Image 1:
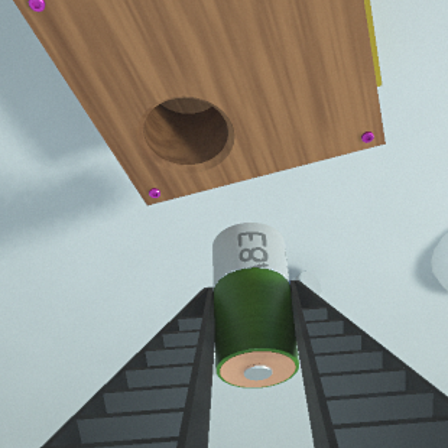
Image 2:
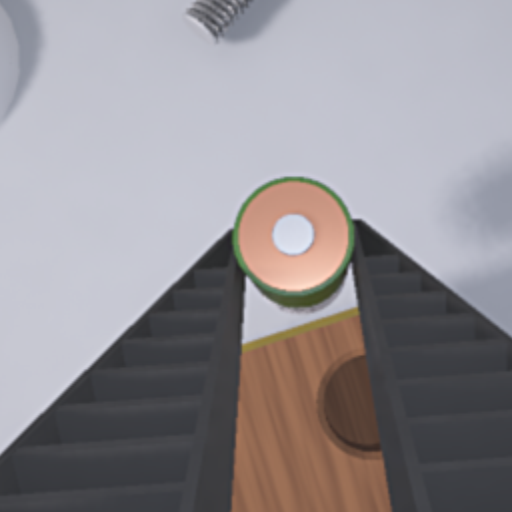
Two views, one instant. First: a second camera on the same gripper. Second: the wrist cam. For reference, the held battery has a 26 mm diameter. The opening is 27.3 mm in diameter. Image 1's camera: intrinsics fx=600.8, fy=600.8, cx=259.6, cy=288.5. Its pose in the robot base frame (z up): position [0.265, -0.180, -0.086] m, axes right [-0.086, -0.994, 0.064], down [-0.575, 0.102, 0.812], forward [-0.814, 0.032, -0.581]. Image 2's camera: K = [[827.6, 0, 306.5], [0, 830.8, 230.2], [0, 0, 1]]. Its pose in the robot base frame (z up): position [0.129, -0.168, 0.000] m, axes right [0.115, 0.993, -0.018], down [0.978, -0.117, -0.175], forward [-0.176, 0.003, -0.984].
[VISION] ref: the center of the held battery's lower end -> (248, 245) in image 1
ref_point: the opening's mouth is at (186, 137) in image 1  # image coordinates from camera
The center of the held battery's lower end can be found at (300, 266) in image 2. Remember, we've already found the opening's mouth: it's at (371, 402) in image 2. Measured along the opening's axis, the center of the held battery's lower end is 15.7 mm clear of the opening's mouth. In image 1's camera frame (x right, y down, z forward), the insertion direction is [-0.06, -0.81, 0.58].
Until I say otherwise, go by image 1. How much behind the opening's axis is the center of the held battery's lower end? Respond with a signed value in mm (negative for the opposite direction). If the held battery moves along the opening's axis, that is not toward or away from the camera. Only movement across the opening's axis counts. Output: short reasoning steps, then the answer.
Leading end at (248, 245), opening at (186, 137)
Gap along the axis ≈ 15.7 mm
Pushed straight in, it lands at (246, 213)
Its miss has a component of 77.2 px away from the viewer
Scale that way ≈ 2.11 px/mm
Offset = 77.2 / 2.11 = 36.6 mm
=> 36.6
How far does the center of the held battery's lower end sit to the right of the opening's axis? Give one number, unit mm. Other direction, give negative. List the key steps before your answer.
Leading end at (248, 245), opening at (186, 137)
Gap along the axis ≈ 15.7 mm
Pushed straight in, it lands at (246, 213)
Its miss has a component of 57.3 px to the right
Scale that way ≈ 2.88 px/mm
Offset = 57.3 / 2.88 = 19.9 mm
=> 19.9
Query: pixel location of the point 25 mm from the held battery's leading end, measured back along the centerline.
(252, 303)
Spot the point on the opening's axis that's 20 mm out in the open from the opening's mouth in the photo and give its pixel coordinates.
(185, 181)
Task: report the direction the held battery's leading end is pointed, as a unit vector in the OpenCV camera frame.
[-0.07, -0.81, 0.58]
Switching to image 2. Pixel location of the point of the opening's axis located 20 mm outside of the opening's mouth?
(376, 405)
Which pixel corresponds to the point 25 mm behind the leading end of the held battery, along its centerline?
(297, 253)
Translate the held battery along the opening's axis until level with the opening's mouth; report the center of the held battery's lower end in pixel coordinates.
(301, 274)
